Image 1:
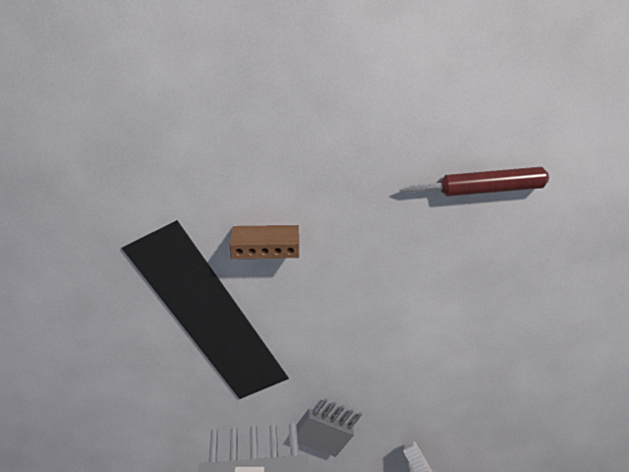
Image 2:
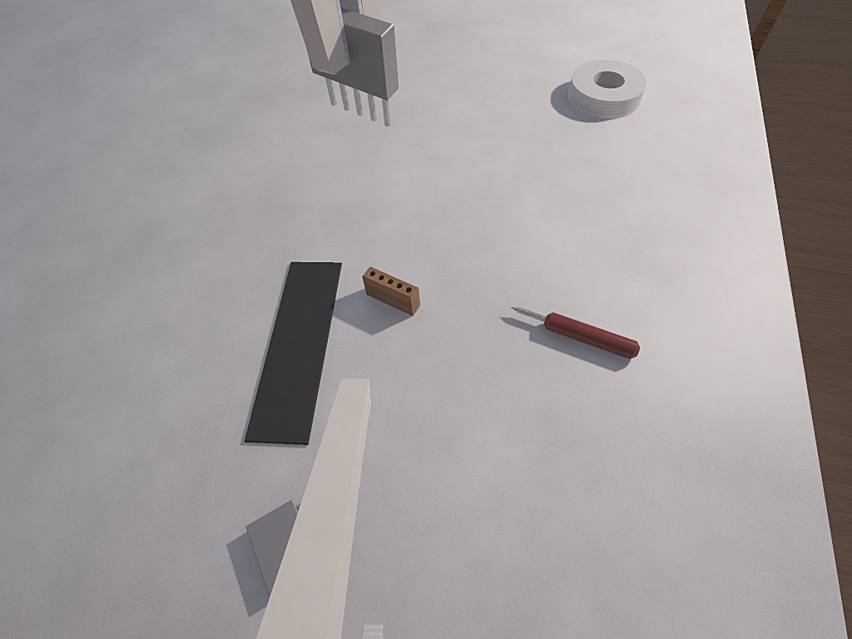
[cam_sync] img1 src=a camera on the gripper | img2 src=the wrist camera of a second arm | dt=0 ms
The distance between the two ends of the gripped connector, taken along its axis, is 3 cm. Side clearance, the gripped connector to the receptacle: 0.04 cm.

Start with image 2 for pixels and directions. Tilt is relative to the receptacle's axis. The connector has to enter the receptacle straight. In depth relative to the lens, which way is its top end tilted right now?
Toward the lens
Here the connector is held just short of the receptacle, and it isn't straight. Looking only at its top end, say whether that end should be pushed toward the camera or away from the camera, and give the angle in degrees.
Away from the camera, 5°
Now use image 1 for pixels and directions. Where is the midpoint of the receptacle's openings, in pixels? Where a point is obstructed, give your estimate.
x=264, y=251
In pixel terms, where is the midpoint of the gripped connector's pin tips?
x=253, y=428
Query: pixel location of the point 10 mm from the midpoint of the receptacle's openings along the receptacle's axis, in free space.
x=263, y=264
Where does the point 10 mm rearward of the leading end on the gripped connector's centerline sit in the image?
x=254, y=461
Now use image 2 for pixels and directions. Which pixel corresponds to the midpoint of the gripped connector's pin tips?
x=360, y=113
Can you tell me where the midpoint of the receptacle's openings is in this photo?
x=389, y=281
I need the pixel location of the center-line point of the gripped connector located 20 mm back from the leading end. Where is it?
x=350, y=53
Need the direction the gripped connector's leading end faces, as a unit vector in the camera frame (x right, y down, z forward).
[0.03, 0.47, 0.88]
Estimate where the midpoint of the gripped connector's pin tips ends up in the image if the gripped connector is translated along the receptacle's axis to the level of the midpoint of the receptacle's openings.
x=389, y=283
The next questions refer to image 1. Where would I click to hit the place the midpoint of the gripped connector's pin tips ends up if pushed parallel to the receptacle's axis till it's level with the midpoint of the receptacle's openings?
x=266, y=254
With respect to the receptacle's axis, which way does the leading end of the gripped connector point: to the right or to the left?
Left
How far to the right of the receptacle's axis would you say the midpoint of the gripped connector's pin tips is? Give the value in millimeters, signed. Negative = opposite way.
0.7
